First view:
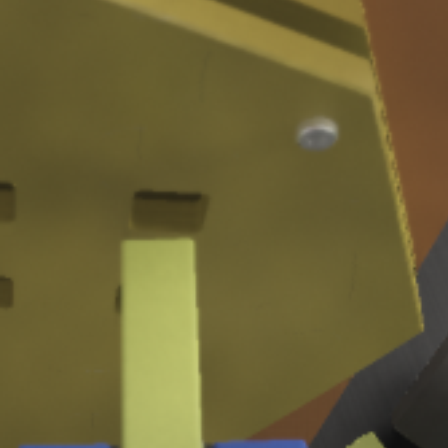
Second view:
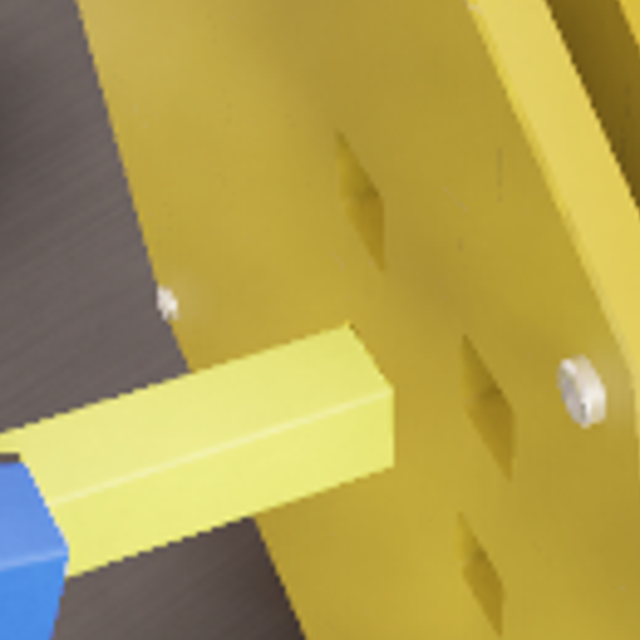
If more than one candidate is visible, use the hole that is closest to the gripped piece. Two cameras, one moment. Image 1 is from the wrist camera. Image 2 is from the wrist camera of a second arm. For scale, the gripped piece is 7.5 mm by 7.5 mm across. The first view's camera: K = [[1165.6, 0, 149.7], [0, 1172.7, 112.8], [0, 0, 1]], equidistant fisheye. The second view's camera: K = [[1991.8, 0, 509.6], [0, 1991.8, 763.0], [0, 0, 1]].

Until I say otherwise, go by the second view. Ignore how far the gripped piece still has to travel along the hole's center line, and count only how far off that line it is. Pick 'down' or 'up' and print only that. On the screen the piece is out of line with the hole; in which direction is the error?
up
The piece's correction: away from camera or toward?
Away from the camera.
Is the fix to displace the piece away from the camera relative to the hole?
Yes
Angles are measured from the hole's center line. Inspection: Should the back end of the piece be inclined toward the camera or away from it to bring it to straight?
The back end should be inclined 3.2° away from the camera.
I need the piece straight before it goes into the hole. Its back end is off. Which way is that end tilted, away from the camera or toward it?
Toward the camera.
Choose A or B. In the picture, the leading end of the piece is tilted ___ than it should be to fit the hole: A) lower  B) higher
A
